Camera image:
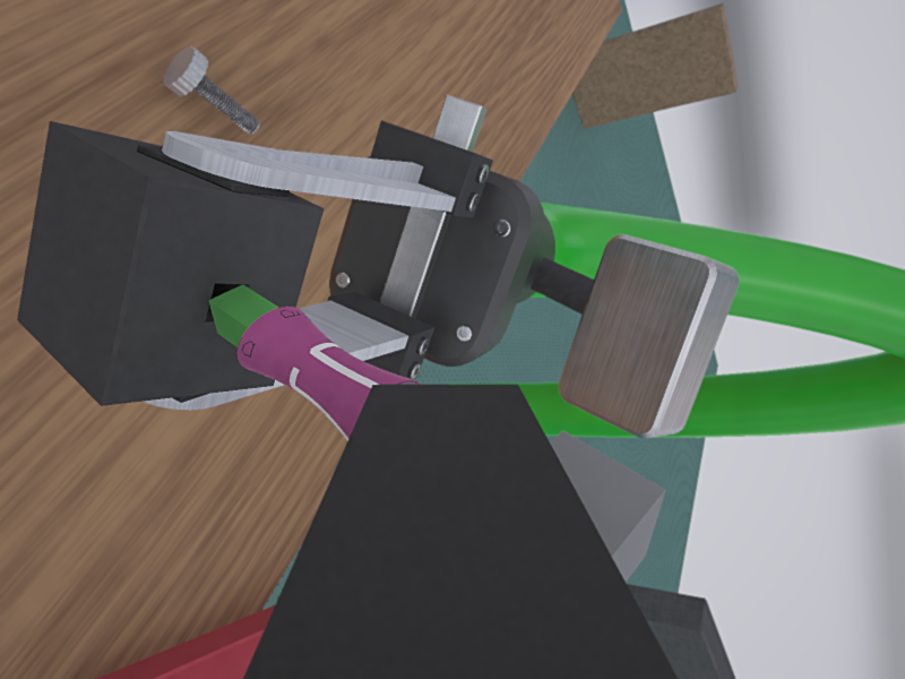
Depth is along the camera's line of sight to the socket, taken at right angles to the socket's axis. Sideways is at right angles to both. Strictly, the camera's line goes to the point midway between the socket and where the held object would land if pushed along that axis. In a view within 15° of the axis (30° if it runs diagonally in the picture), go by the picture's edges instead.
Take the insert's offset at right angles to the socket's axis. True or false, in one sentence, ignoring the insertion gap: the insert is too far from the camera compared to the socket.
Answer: False, it is not too far from the camera.
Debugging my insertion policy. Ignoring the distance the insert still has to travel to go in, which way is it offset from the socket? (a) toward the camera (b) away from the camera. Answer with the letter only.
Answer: a
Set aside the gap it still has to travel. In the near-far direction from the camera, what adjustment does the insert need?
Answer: Move it farther from the camera.
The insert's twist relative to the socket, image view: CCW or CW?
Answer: CCW
